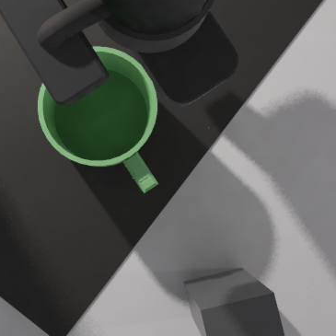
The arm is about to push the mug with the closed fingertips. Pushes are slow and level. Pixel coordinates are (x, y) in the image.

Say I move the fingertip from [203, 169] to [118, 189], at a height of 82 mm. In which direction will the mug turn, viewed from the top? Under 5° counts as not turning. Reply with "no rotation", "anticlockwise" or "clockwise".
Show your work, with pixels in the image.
In the image, it goes mostly left.
The center of mass is at [103, 118]. Projected to the push's height, it's at [102, 114].
The push's line passes below the center of mass.
Pushing left, below the center of mass, turns it clockwise.
Answer: clockwise
